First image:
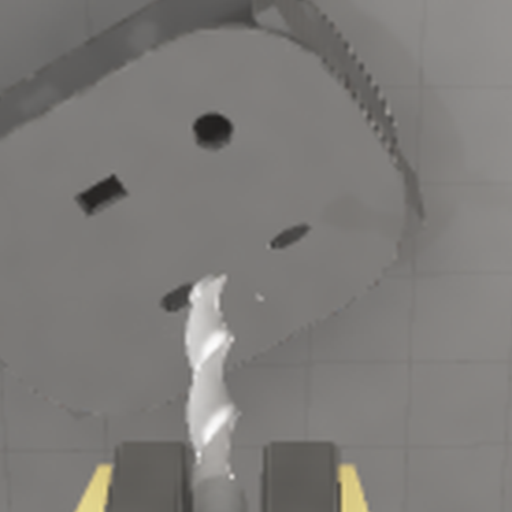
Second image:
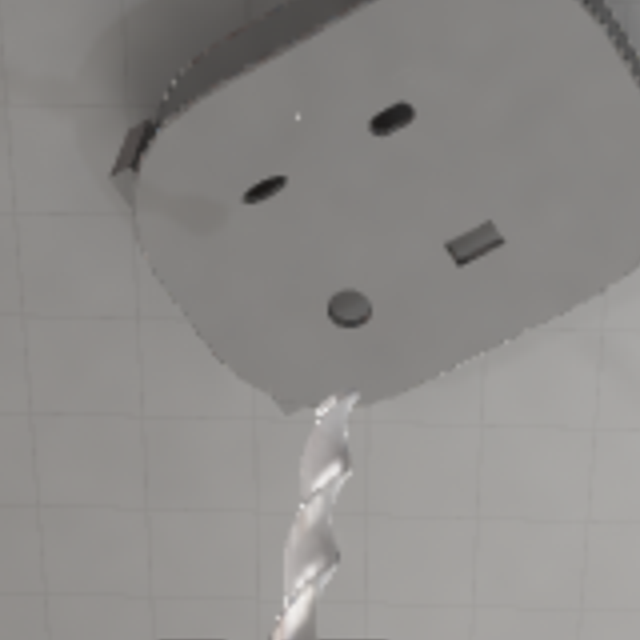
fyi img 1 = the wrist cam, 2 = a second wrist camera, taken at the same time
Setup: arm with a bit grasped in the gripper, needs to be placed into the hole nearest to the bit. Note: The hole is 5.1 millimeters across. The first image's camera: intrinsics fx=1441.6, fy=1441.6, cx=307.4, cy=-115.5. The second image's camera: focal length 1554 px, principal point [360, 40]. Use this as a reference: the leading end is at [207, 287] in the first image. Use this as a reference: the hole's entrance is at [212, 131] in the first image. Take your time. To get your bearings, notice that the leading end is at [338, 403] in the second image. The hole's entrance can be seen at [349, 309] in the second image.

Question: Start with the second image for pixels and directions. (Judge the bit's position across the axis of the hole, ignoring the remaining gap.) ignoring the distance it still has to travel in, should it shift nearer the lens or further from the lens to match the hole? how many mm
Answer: further from the lens, 5 mm
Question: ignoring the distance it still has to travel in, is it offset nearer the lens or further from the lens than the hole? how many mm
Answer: nearer the lens, 5 mm
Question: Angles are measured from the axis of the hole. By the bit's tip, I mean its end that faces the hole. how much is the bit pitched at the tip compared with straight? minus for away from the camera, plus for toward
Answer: +3°
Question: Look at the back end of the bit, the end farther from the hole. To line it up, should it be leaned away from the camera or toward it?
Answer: Toward it
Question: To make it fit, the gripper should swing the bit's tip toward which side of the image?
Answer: Left
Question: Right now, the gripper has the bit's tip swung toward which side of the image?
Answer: Right
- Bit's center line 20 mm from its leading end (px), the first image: [212, 402]
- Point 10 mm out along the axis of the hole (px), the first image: [210, 172]
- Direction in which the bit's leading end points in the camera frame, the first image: [-0.09, -0.28, 0.96]
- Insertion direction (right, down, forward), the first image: [-0.03, -0.32, 0.95]
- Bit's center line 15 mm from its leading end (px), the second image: [320, 506]
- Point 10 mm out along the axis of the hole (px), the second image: [346, 357]
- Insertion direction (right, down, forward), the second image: [0.03, -0.36, 0.93]
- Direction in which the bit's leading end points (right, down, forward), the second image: [0.09, -0.40, 0.91]
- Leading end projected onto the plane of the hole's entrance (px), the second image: [348, 271]
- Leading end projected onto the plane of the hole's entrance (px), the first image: [214, 167]
